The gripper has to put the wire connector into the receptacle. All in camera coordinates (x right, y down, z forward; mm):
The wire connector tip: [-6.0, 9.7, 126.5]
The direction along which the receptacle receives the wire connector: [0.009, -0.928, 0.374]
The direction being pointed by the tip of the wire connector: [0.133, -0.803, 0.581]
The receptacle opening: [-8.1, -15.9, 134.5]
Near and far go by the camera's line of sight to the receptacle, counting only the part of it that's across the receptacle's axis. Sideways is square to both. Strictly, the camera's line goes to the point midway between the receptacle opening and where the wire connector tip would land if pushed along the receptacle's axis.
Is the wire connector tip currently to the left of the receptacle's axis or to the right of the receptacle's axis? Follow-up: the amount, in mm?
2.5 mm right
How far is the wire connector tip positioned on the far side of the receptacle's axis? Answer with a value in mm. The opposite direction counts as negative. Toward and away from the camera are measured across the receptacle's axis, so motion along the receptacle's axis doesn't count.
2.0
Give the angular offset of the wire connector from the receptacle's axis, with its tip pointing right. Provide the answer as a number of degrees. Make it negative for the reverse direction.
8
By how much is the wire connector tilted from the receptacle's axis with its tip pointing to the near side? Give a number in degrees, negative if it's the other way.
-13
